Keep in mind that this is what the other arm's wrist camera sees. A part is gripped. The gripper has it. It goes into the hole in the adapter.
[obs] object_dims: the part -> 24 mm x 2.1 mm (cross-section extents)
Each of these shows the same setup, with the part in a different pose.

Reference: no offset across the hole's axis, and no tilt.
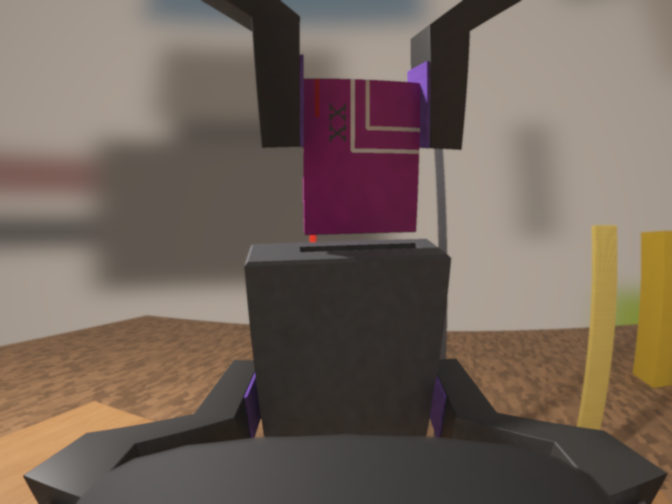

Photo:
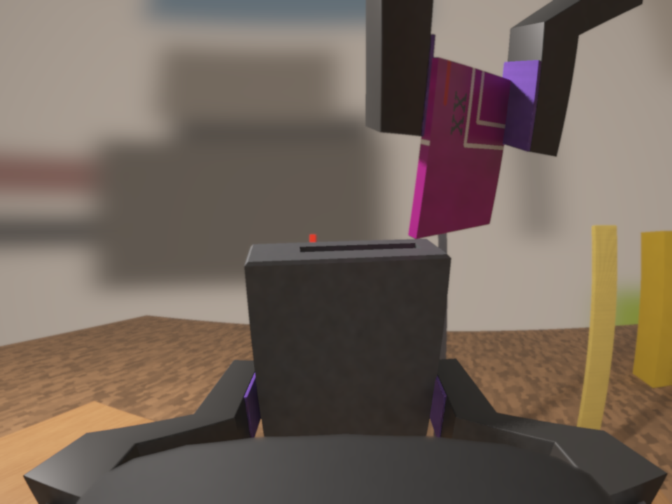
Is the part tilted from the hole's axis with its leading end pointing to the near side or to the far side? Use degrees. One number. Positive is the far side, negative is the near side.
6
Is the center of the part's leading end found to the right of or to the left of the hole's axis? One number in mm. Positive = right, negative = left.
19.1
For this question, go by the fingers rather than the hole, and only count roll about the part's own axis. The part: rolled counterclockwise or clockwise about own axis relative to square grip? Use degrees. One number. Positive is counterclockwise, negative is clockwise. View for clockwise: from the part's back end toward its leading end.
27
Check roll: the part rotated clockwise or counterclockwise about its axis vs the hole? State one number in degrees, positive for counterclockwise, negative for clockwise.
27
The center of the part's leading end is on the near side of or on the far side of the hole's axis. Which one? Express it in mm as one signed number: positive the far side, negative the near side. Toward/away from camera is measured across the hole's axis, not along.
-2.5
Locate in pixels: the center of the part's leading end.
(453, 229)
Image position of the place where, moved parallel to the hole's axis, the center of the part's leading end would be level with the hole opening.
(451, 255)

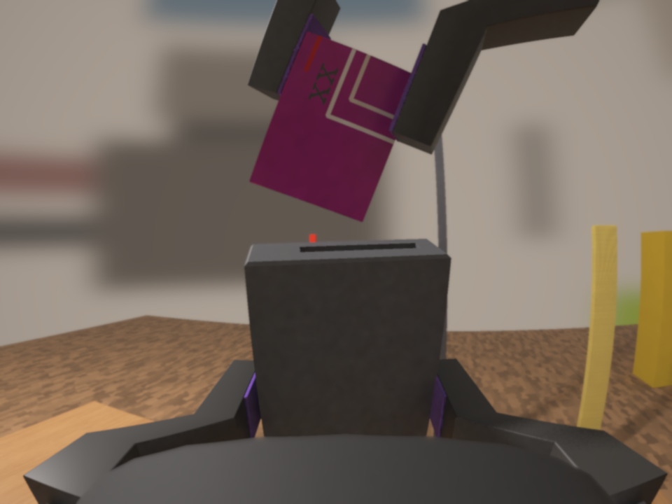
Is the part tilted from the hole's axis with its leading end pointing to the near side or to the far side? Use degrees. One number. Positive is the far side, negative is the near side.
-2
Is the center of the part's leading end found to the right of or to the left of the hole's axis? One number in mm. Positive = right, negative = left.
-11.3
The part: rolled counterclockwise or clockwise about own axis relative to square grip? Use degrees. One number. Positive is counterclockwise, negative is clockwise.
22
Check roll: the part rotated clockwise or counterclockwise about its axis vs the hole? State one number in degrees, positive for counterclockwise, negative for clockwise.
-2
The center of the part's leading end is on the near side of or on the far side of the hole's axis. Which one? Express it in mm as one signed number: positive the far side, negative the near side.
-3.4
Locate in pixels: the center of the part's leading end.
(306, 201)
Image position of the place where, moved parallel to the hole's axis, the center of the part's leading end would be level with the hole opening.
(307, 252)

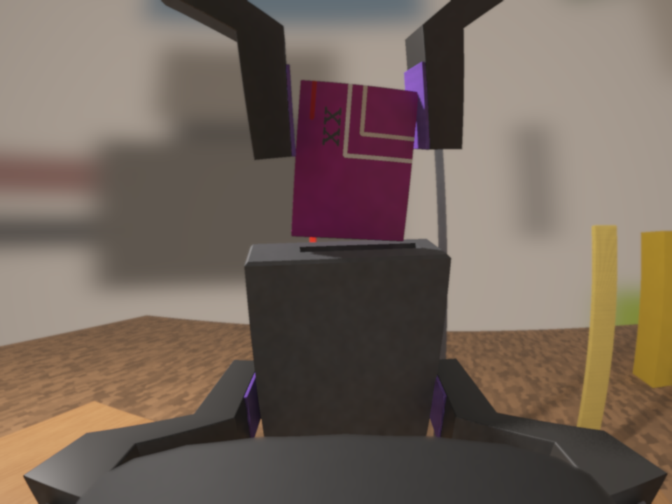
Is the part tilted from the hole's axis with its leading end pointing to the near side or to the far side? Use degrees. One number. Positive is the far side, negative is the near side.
0
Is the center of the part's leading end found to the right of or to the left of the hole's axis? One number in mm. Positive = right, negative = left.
-2.8
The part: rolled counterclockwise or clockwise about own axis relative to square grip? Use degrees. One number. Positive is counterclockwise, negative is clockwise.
0
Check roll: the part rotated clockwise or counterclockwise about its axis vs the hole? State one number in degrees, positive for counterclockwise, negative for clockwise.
-1
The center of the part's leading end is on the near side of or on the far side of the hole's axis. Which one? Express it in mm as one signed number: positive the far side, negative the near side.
-0.5
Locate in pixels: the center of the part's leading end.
(347, 238)
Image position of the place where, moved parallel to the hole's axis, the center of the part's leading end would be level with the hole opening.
(347, 247)

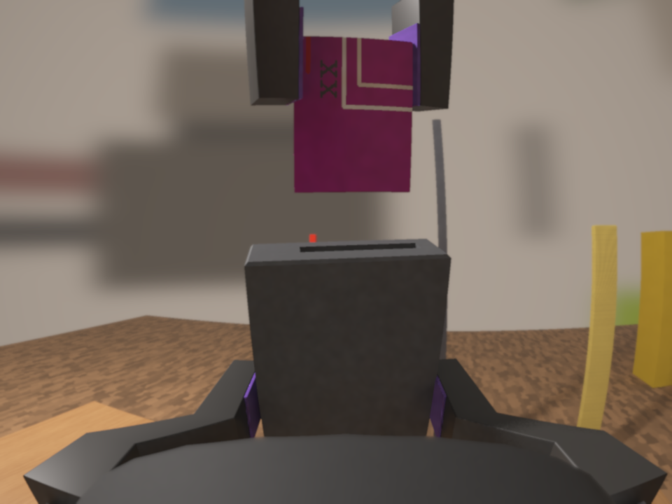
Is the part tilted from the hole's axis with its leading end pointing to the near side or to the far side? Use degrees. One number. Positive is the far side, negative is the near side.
0
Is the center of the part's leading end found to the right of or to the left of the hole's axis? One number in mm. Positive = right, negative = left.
-1.8
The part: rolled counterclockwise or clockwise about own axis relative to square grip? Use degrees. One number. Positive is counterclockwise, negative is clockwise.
-13
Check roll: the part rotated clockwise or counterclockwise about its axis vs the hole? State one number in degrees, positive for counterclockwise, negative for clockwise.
-1
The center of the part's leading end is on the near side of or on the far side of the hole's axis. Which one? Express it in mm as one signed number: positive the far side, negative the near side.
-0.6
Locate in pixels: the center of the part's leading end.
(352, 191)
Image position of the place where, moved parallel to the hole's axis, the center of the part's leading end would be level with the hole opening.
(352, 248)

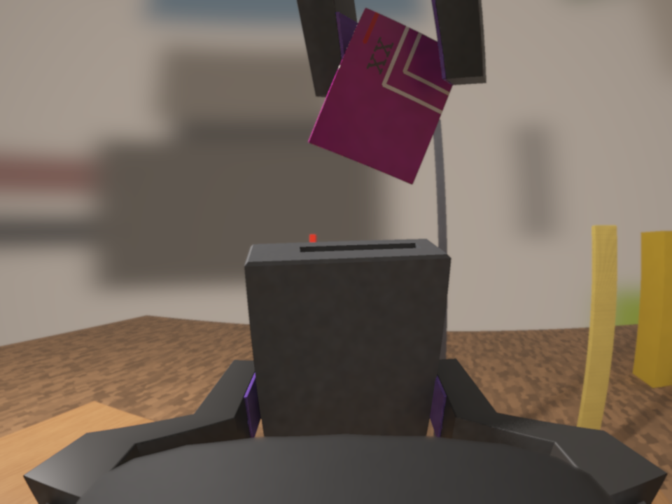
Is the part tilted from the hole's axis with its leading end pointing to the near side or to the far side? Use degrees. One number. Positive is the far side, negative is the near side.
-4
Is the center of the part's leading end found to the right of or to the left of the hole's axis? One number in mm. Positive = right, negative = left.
-0.1
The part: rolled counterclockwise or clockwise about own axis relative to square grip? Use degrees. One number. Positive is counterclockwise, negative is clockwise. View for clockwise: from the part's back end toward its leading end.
35
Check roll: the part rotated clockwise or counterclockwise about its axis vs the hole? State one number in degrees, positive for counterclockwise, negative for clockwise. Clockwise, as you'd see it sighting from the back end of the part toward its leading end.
0
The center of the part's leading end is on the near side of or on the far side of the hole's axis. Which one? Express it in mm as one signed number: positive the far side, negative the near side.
2.2
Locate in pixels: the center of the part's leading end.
(361, 163)
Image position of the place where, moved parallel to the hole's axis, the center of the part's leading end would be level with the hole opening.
(360, 244)

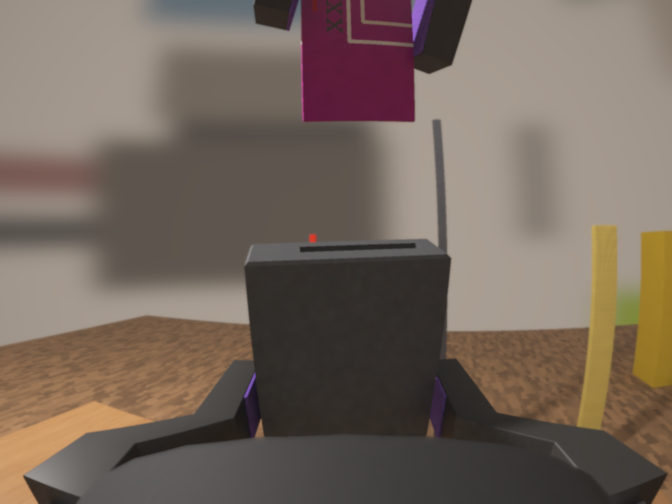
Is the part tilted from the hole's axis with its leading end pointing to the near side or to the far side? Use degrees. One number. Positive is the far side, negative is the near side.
0
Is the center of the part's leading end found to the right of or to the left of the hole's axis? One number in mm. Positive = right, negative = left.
-0.4
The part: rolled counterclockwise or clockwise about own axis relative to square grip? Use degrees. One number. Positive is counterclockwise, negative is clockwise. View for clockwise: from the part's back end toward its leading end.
0
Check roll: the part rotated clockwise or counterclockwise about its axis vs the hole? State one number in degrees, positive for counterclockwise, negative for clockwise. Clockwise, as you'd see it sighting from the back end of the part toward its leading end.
2
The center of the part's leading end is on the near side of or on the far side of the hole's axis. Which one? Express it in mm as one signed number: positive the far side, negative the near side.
3.1
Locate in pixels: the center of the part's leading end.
(360, 121)
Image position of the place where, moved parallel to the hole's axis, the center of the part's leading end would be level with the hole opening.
(358, 243)

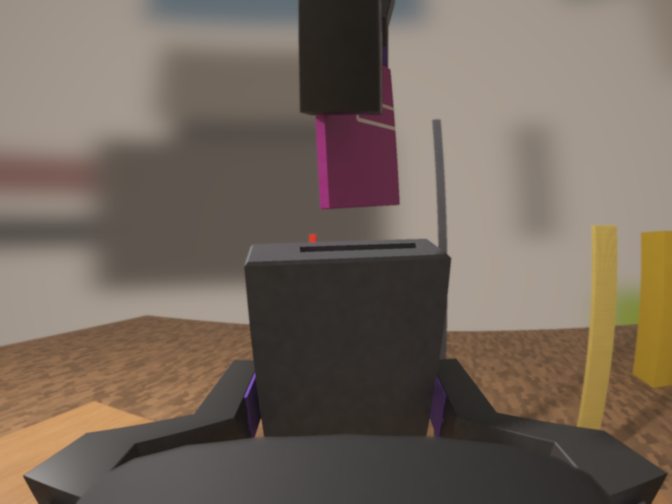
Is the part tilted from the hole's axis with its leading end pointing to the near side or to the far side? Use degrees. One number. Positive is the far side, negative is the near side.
-10
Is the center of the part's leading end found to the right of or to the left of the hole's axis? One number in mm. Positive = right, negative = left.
0.7
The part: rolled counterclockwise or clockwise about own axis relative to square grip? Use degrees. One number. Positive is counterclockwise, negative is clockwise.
-30
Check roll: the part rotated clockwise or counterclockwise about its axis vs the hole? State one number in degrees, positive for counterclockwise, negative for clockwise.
43
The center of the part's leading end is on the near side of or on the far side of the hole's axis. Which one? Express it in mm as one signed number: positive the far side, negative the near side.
-3.5
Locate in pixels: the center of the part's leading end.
(364, 206)
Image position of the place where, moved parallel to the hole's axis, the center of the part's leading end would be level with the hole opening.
(364, 252)
